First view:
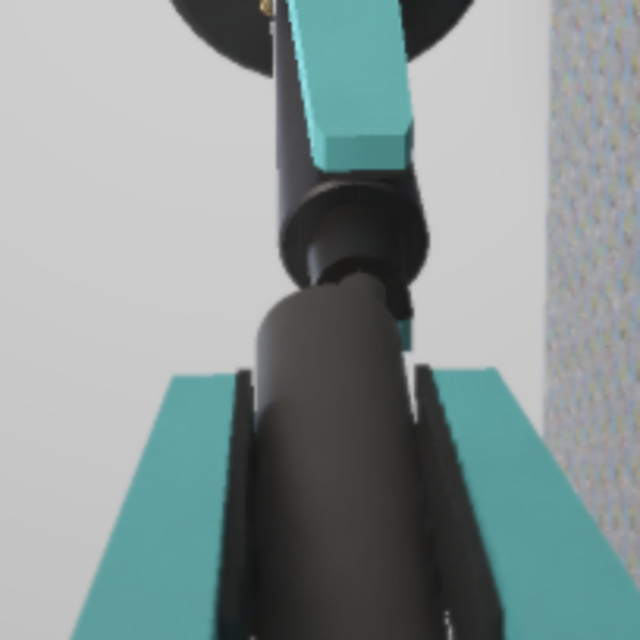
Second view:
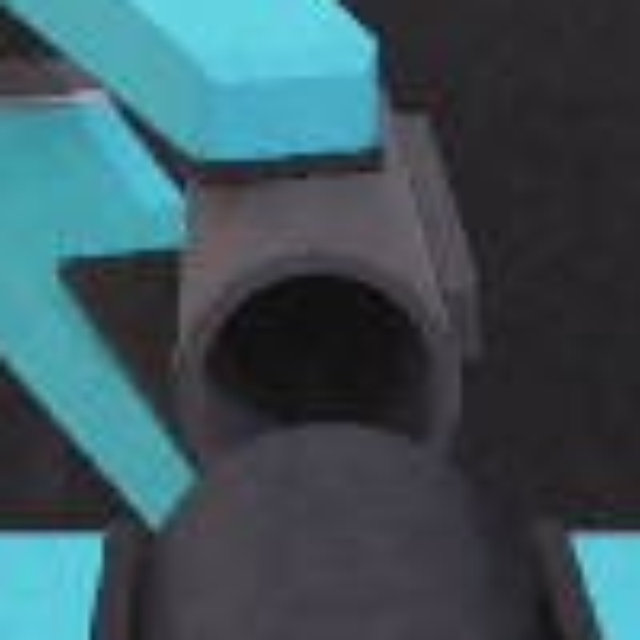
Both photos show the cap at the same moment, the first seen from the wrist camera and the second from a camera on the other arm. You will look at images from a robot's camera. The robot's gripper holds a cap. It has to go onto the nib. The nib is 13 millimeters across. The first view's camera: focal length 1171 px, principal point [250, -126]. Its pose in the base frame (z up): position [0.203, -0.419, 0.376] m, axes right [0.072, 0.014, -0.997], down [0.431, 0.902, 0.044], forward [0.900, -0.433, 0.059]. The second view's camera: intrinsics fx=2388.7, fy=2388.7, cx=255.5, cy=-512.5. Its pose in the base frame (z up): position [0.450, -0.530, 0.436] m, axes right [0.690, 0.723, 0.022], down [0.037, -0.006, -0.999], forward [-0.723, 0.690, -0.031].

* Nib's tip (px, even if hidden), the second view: [318, 480]
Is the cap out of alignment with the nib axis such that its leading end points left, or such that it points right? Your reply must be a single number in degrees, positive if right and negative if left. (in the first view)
0
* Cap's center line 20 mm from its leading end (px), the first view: [338, 478]
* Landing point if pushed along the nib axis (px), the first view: [327, 332]
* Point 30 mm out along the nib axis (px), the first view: [389, 542]
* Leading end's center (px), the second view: [318, 391]
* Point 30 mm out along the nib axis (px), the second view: [302, 306]
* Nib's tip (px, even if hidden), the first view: [364, 331]
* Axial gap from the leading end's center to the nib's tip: 2.1 mm
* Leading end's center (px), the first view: [328, 344]
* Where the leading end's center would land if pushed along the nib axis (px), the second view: [319, 405]
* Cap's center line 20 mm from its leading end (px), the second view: [307, 280]
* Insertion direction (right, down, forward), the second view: [0.01, 0.00, -1.00]
